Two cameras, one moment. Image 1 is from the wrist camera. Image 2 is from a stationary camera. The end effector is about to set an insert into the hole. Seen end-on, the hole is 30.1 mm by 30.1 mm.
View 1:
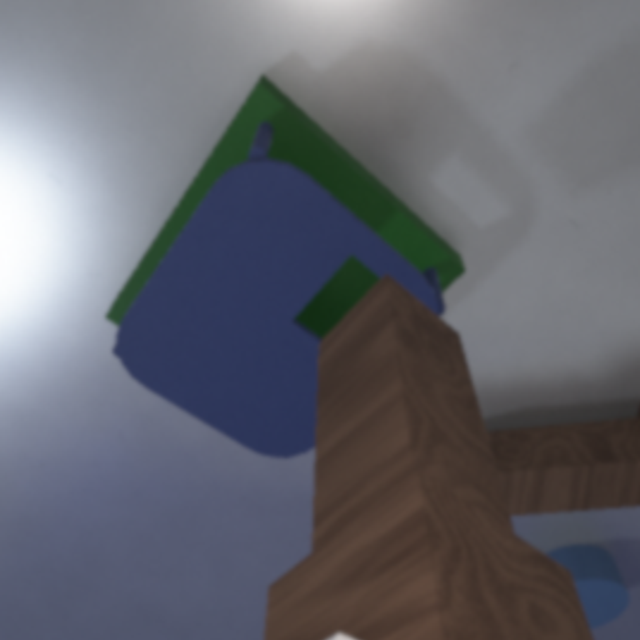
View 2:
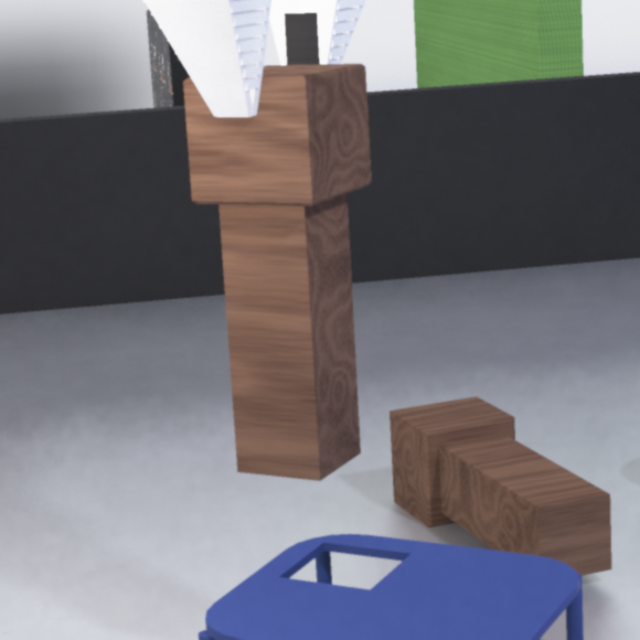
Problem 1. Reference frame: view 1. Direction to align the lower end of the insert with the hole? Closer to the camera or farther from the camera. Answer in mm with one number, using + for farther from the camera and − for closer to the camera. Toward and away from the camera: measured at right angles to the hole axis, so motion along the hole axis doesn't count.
9.6

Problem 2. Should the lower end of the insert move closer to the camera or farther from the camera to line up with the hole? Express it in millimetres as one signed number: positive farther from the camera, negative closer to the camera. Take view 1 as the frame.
9.6

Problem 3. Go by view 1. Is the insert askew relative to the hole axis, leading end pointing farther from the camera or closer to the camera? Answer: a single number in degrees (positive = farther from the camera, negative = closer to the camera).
0

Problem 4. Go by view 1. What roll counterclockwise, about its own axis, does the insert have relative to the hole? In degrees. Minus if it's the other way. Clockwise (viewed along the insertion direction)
0
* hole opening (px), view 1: (355, 316)
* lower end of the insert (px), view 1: (388, 338)
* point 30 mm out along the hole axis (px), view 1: (357, 367)
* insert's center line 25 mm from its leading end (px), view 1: (394, 391)
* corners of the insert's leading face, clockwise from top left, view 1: (386, 272), (459, 333), (390, 395), (318, 344)
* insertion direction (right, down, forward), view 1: [0.01, -0.68, 0.73]
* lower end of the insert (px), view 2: (299, 462)
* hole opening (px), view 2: (345, 565)
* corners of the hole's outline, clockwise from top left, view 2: (278, 576), (323, 542), (411, 553), (370, 589)
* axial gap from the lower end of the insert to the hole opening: 31.5 mm
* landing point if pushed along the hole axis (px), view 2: (306, 560)
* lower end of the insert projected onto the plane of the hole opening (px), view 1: (382, 286)
